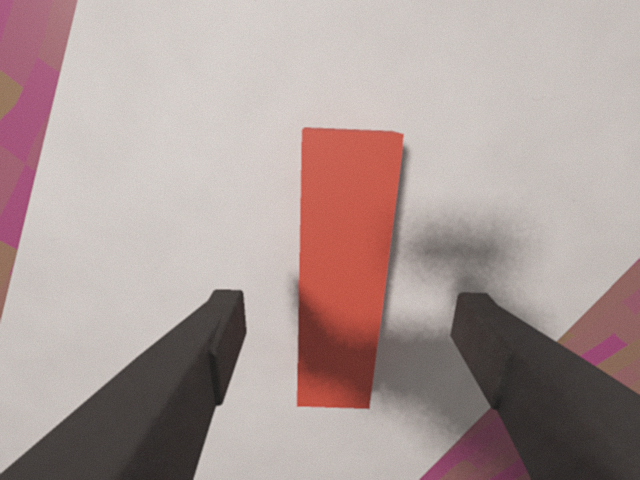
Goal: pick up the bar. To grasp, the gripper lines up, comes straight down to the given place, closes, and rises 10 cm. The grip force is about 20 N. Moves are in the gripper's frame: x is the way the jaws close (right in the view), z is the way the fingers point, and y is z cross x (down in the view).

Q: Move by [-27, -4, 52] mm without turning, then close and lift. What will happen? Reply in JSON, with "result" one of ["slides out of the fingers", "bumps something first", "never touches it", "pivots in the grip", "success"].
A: {"result": "bumps something first"}

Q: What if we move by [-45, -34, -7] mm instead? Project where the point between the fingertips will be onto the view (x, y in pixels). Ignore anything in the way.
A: [197, 222]

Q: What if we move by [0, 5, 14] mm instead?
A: [346, 302]
